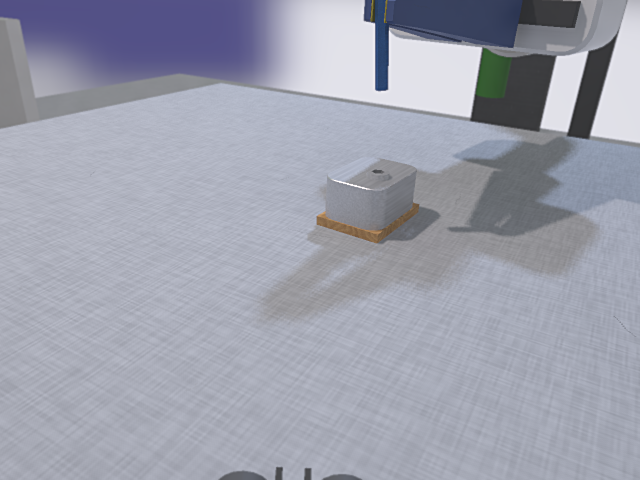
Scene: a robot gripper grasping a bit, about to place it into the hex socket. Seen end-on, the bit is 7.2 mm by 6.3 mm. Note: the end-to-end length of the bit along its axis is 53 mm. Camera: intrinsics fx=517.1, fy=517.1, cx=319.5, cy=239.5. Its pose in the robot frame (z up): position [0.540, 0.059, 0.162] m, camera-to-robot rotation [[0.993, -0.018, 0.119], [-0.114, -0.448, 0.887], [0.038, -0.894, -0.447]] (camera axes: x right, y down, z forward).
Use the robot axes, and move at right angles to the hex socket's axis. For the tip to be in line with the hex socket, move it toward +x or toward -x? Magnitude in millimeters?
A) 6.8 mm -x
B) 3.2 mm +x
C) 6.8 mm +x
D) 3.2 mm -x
B
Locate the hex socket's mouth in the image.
(378, 171)
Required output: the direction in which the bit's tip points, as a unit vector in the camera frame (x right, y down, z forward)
[0.04, 0.92, 0.40]
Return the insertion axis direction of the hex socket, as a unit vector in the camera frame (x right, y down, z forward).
[-0.04, 0.89, 0.45]
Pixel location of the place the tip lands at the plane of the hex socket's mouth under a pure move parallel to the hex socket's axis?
(374, 173)
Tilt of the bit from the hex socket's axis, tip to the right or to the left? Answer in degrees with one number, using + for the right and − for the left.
4.8
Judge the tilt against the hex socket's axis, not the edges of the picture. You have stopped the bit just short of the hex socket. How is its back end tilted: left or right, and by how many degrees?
Left, 4.8°
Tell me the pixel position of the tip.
(381, 90)
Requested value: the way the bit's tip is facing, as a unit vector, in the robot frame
[0.07, -0.06, -1.00]
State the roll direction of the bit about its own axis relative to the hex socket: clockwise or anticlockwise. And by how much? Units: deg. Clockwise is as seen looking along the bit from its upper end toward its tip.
Hard to tell from this view: somewhere between 10.0° clockwise and 24.0° anticlockwise. A closer look or another angle would help.
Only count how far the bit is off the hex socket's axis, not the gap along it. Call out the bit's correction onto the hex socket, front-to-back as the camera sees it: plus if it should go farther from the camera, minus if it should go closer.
+4.2 mm
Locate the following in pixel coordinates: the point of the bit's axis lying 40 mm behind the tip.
(382, 7)
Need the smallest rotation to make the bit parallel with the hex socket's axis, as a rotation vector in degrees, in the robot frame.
[3, 4, 0]
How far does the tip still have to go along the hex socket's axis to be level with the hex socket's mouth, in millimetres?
46.4 mm
